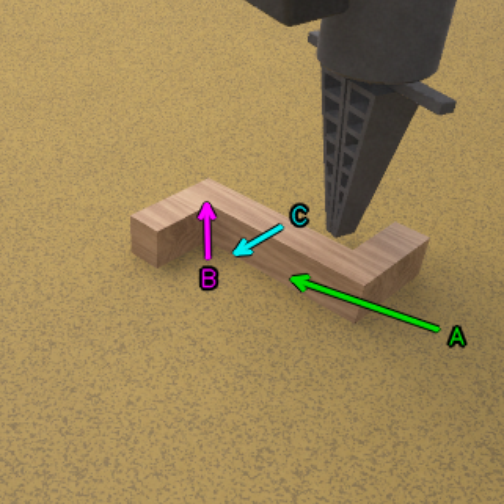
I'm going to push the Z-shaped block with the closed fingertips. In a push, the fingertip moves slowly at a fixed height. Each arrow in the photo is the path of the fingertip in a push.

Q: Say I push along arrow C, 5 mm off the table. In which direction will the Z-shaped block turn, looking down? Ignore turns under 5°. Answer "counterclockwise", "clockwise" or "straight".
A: counterclockwise
